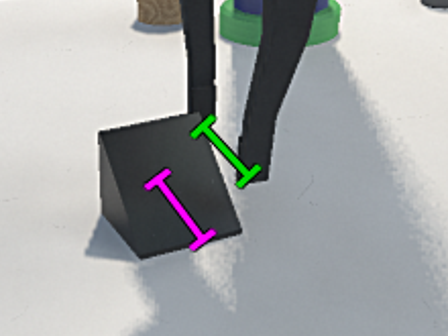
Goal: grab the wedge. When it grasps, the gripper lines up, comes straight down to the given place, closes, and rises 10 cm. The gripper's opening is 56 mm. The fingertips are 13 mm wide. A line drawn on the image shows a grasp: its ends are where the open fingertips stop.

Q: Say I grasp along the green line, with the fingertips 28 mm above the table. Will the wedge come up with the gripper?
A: No.
